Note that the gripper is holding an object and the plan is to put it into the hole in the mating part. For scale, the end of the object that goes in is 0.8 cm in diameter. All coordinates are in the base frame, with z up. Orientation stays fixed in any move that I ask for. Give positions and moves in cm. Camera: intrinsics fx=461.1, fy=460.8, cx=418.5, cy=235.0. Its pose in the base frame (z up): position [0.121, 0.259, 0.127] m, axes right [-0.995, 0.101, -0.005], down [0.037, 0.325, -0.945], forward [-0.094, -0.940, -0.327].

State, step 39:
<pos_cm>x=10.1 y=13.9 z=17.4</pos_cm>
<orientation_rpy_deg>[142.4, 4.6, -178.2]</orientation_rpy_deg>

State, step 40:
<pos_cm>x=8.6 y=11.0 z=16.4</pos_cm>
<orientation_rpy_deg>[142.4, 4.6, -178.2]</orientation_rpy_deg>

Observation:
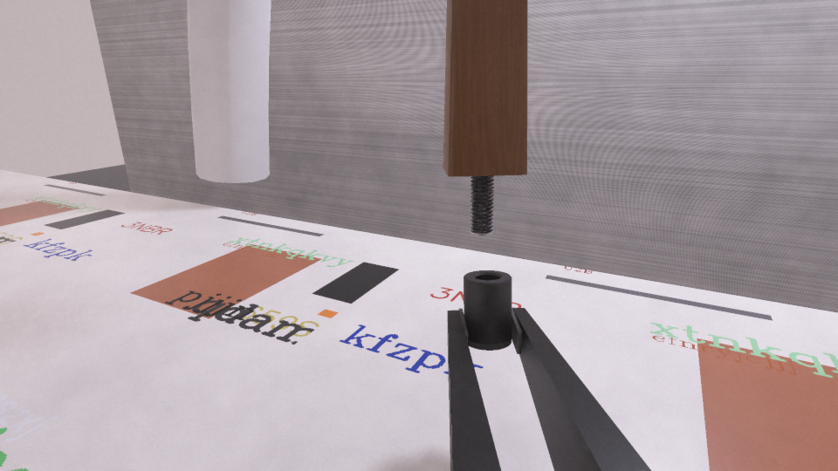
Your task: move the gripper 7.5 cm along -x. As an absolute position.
x=1.1 y=11.0 z=16.4
